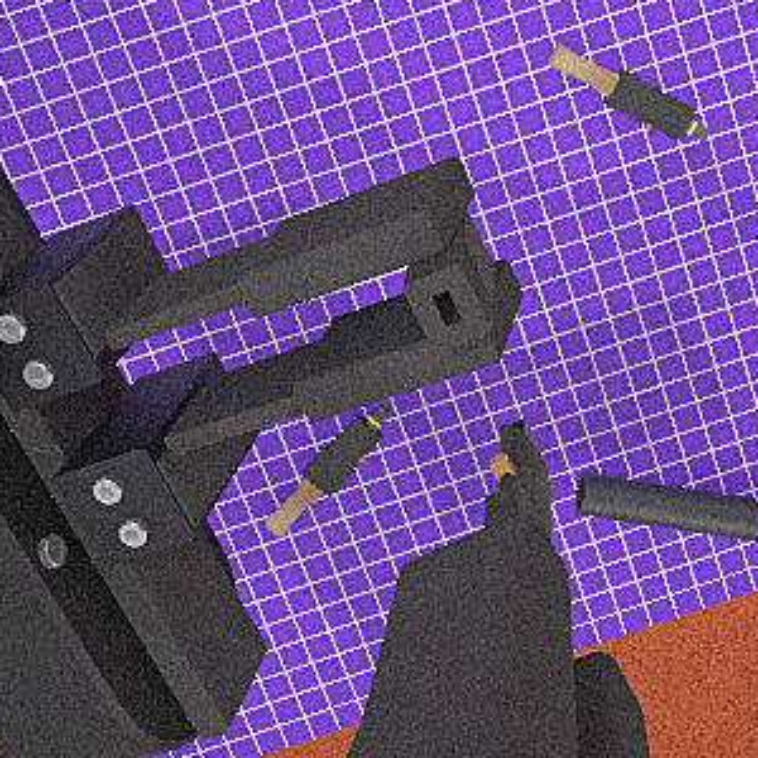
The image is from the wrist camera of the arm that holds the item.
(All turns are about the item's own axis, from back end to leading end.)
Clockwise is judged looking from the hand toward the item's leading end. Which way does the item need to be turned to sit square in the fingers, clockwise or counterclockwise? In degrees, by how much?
0.0°
